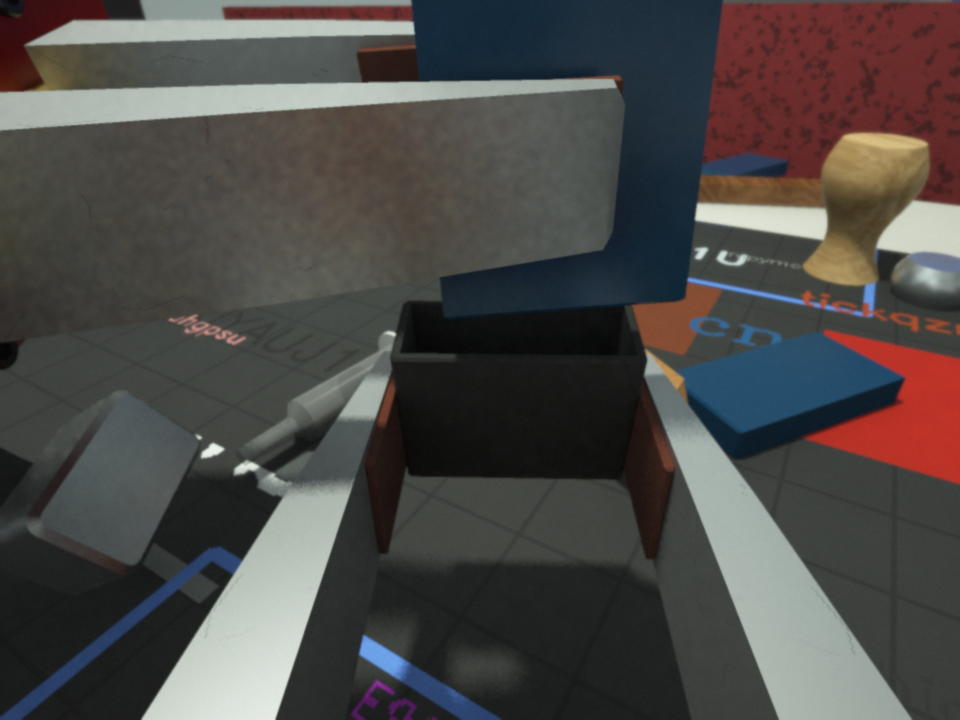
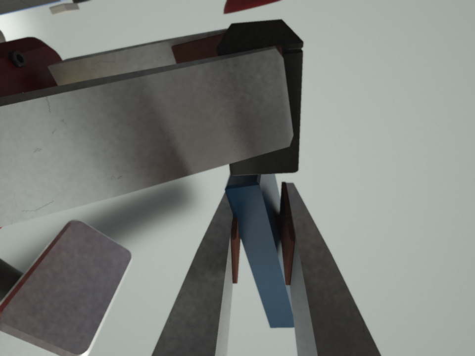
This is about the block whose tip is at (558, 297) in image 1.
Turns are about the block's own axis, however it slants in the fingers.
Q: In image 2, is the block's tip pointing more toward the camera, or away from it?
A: toward
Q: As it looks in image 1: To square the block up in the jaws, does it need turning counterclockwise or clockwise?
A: clockwise
